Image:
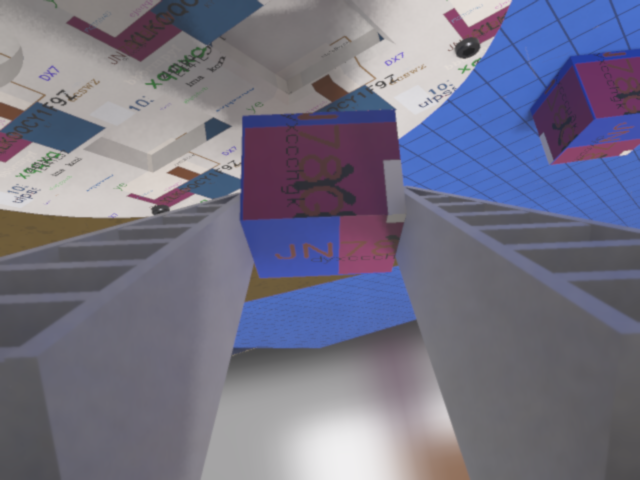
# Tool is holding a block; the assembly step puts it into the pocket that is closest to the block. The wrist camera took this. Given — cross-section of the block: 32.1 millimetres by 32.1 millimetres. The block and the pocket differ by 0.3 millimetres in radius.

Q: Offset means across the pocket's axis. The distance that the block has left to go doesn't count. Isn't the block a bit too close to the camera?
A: Yes
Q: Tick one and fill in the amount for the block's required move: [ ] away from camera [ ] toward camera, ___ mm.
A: Away from camera, 1.3 mm
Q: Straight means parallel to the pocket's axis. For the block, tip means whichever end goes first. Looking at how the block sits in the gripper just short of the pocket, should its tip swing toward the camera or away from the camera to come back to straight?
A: Its tip should swing 6° toward the camera.
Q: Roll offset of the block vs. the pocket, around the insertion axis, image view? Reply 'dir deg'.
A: cw 34
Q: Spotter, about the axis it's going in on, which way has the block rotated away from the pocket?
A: Clockwise
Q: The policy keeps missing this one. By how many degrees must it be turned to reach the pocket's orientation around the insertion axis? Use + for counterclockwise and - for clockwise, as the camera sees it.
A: 34°
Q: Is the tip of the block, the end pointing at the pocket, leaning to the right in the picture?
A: Yes
